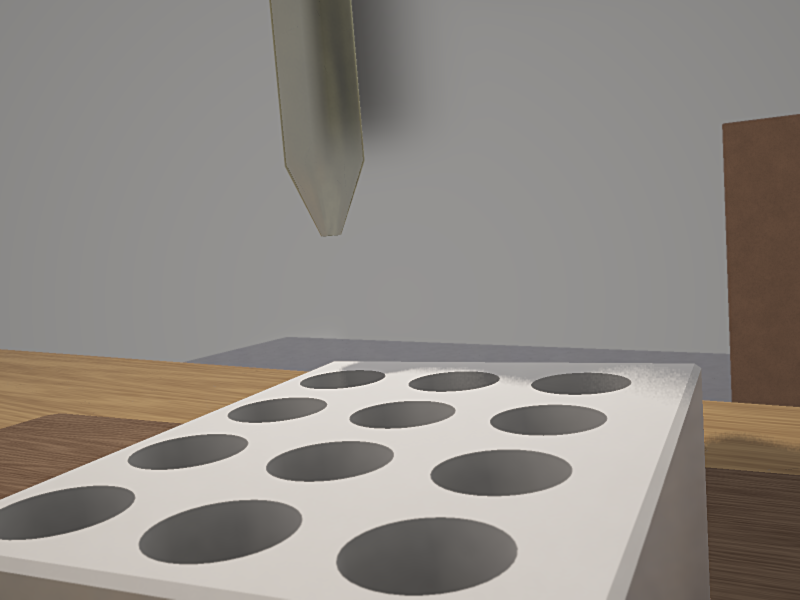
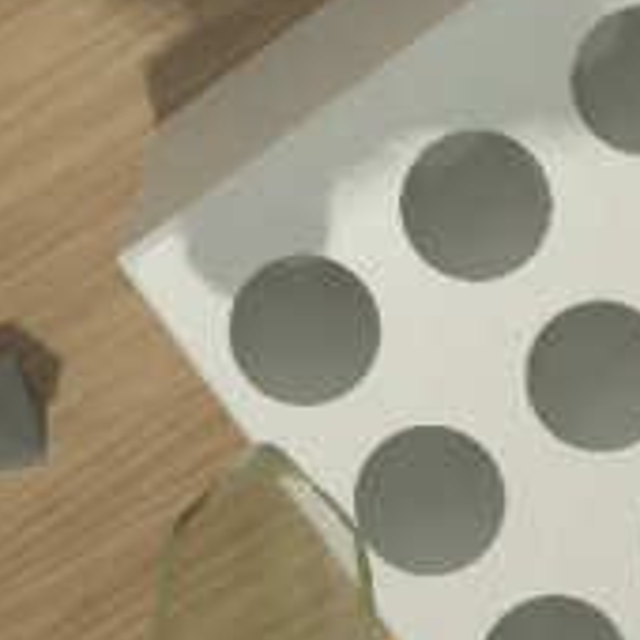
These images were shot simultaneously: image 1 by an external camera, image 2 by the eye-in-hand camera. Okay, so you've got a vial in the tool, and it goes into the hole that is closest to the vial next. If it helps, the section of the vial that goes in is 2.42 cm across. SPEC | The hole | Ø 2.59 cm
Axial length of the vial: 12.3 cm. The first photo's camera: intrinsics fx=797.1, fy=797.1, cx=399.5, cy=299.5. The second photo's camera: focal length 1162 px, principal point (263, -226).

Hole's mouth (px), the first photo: (342, 379)
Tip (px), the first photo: (331, 235)
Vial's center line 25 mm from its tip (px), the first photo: (323, 152)
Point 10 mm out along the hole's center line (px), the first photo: (339, 346)
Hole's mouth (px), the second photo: (304, 330)
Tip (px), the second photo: (264, 464)
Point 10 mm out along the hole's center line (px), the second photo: (306, 361)
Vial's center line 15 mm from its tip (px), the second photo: (264, 541)
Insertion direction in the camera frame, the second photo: [0.00, -0.01, 1.00]
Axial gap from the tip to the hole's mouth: 43 mm
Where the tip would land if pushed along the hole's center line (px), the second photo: (264, 310)
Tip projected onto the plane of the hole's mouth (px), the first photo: (343, 374)
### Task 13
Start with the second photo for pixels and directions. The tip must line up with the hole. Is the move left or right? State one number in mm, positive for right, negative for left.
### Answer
7
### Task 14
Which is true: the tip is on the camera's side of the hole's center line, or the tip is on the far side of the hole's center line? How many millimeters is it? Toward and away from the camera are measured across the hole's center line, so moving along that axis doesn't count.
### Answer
4 mm to the camera's side
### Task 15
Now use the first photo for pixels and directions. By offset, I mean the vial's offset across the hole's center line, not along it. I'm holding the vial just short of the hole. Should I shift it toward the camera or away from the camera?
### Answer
I should shift it toward the camera.
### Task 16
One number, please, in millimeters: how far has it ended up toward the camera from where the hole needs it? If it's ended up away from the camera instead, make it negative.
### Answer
-8 mm
